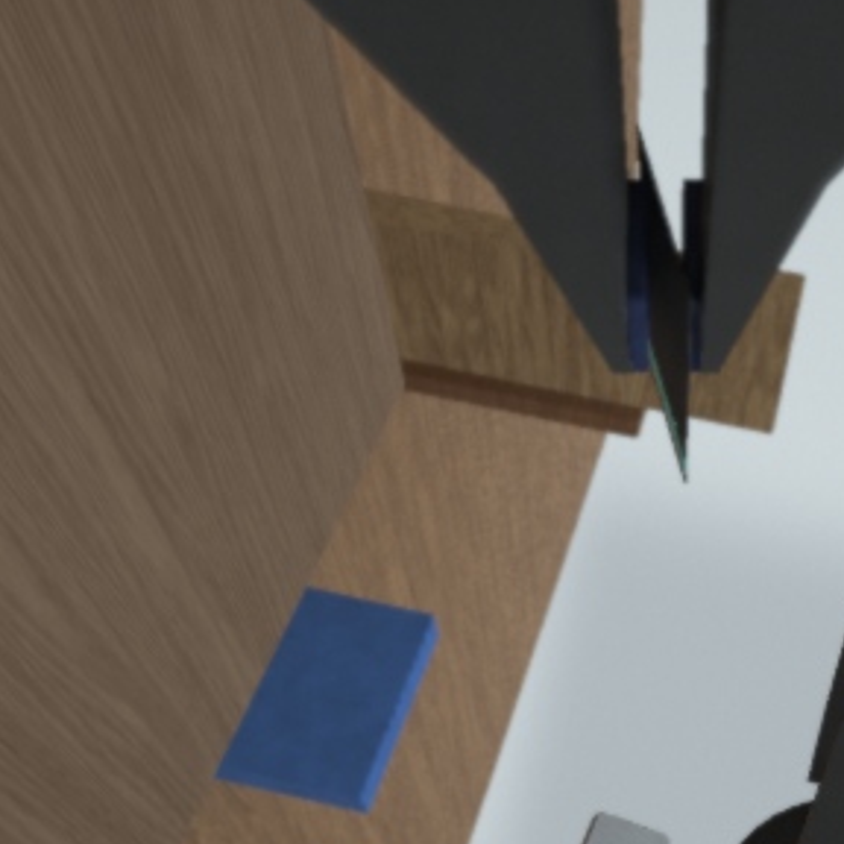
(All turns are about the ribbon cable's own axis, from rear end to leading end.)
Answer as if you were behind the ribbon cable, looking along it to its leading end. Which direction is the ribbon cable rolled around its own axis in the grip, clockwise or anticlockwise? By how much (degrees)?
Anticlockwise, 16°

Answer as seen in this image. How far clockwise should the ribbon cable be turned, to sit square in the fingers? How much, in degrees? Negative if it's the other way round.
16

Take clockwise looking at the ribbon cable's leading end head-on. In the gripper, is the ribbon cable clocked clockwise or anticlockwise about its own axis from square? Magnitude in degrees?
Clockwise, 16°
